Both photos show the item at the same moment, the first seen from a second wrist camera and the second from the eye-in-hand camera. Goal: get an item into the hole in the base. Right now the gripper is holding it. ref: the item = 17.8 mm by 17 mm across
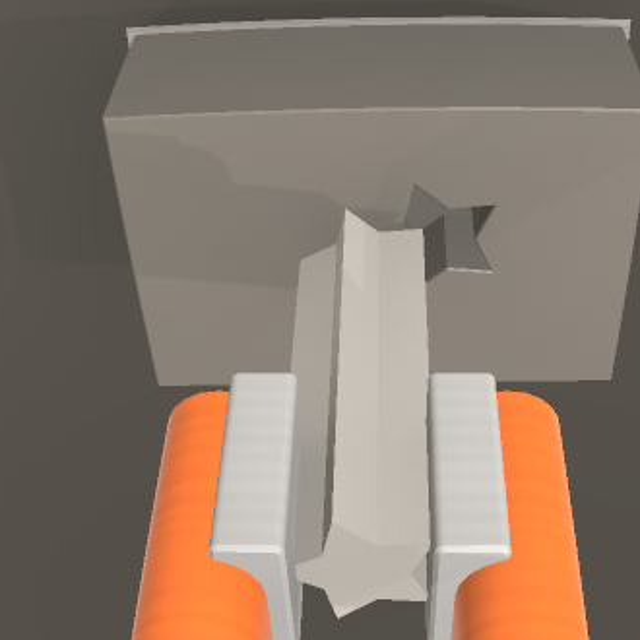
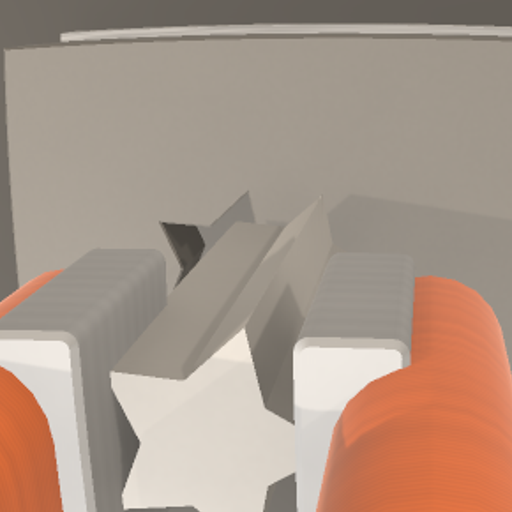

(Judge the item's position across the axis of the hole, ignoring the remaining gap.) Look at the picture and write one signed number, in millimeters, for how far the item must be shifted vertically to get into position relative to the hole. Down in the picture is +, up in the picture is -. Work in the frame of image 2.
+0.6 mm
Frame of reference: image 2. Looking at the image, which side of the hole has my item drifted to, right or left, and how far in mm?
Right, 9.6 mm
